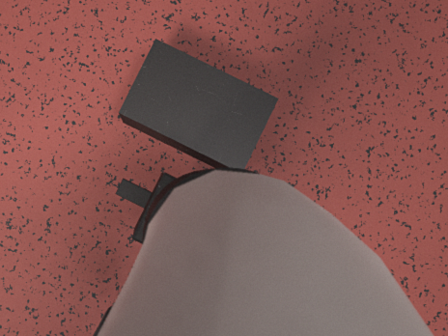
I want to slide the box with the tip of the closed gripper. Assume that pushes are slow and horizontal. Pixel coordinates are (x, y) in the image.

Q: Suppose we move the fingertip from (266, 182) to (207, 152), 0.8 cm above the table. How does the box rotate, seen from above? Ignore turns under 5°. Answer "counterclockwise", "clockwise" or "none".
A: clockwise
